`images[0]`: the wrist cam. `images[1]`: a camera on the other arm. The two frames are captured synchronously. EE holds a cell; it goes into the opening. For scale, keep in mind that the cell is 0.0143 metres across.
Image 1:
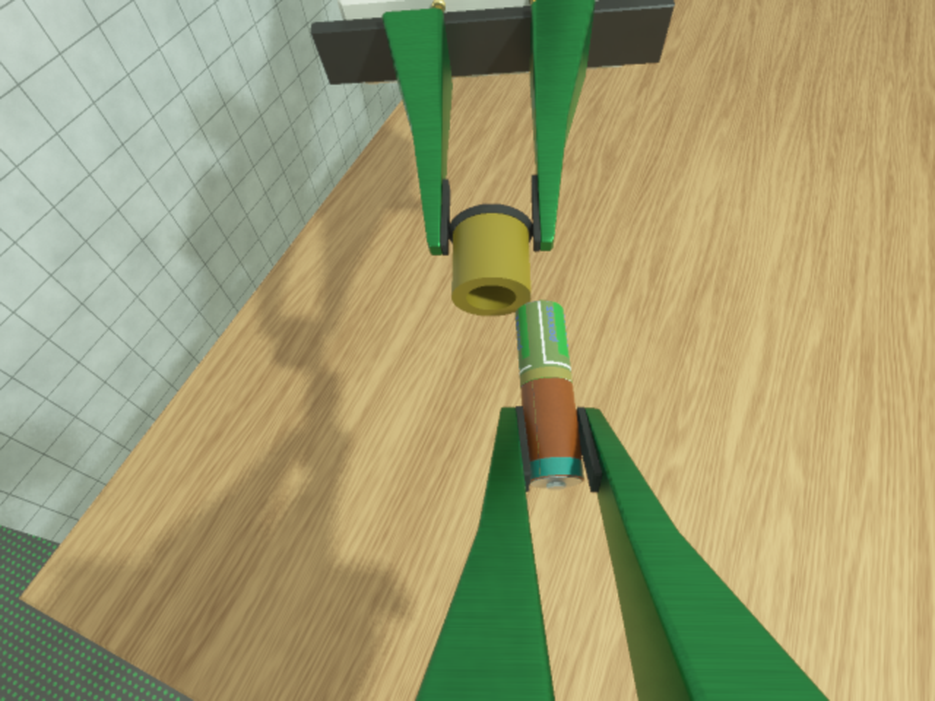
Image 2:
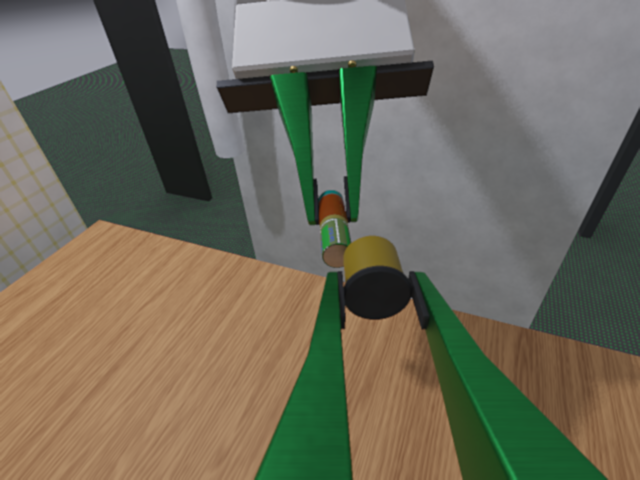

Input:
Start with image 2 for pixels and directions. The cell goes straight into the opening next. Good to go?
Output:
Not yet. Swing the cell's back end 3° away from the viewer, pivoting on its tip. Move the cell 0.0141 m to the right. Then guide it straight in.
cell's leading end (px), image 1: x=539, y=312
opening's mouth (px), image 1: x=491, y=298
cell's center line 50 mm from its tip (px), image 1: x=556, y=483
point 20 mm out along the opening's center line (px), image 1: x=491, y=360
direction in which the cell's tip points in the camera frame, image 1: [-0.03, -0.90, 0.44]
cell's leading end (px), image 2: x=337, y=256
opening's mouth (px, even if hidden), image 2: x=370, y=258
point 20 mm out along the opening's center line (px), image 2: x=365, y=233
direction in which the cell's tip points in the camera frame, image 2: [0.04, 0.58, -0.81]
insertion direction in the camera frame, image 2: [0.00, 0.55, -0.84]
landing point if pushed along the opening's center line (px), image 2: x=338, y=261
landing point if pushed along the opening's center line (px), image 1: x=538, y=299
